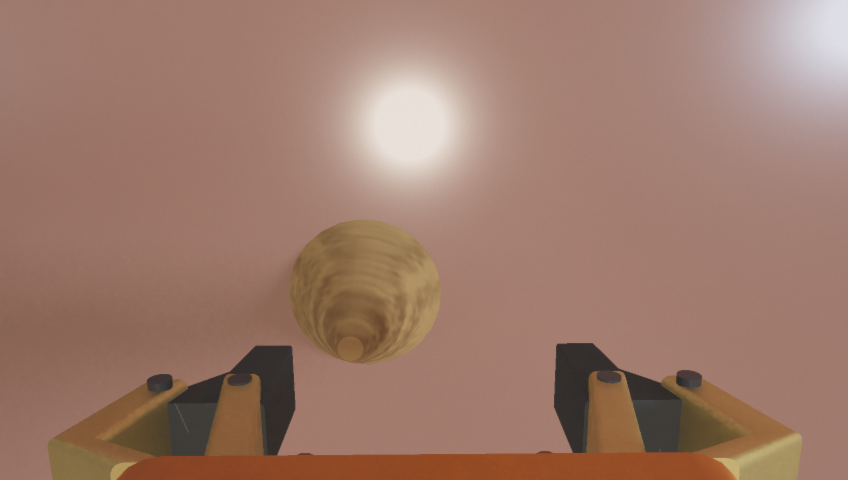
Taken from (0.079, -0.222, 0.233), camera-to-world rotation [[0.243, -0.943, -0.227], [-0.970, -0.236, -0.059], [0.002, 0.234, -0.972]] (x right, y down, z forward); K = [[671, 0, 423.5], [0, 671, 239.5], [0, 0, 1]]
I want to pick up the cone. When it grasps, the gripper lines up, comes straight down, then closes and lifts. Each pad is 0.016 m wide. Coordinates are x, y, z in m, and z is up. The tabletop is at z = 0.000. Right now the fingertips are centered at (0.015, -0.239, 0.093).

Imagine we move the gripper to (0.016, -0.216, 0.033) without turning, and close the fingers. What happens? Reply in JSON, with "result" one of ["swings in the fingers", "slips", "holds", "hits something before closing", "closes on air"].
{"result": "slips"}

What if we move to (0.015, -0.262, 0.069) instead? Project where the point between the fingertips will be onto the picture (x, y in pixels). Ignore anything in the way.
(509, 358)

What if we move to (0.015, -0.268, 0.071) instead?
(532, 366)

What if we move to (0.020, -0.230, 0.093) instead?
(391, 351)

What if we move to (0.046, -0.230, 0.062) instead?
(420, 213)
